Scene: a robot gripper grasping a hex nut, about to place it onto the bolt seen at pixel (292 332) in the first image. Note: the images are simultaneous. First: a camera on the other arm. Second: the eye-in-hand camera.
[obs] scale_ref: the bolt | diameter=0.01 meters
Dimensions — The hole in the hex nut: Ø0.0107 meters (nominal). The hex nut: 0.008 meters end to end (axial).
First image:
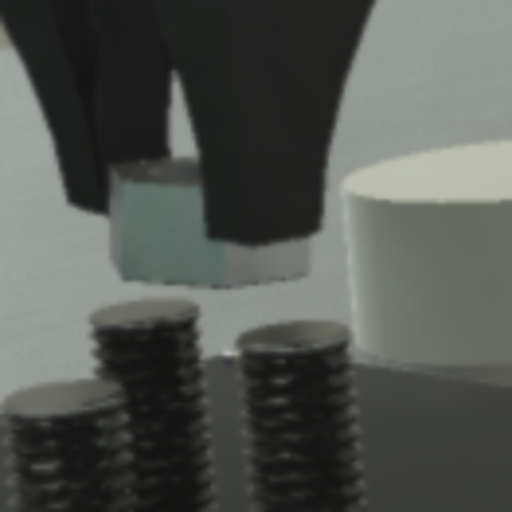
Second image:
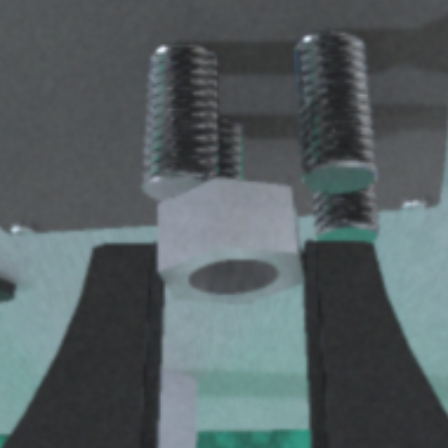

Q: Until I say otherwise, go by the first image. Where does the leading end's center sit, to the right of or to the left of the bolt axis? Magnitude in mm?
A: Left, 6.5 mm
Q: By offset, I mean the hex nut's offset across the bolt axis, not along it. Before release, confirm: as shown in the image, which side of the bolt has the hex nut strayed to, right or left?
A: Left
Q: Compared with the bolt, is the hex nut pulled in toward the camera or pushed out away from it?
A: Pushed out
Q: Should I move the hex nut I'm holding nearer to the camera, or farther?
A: I should move it nearer.
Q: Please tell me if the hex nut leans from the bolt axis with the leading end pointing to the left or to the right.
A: Left
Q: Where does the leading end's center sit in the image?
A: (208, 269)
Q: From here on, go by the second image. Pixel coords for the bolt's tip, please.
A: (339, 179)
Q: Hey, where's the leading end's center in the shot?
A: (229, 209)
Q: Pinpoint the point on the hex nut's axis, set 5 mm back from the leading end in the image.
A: (232, 248)
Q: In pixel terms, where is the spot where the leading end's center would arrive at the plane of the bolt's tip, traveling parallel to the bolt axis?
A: (229, 180)
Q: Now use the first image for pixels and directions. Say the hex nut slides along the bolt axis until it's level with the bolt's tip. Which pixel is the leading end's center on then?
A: (212, 311)
